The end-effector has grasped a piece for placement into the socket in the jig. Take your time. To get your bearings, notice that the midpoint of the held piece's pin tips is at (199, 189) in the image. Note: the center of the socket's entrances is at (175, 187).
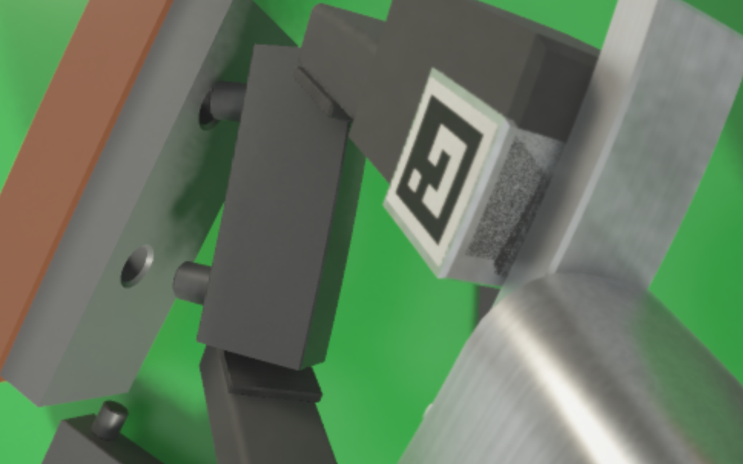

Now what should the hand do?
Tilt the piece's back end 16.1 degrees toward the bottom of the picture, pivoting on its leading end. Move the piece 2.2 mm toward the bottom of the picture and 2.2 mm away from the viewer. Then slide it straight in.
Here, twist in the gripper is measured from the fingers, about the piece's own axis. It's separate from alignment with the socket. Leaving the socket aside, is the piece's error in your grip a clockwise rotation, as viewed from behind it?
Yes
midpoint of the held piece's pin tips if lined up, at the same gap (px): (199, 200)
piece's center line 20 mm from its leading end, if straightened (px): (276, 230)
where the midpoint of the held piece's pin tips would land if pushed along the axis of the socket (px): (175, 176)
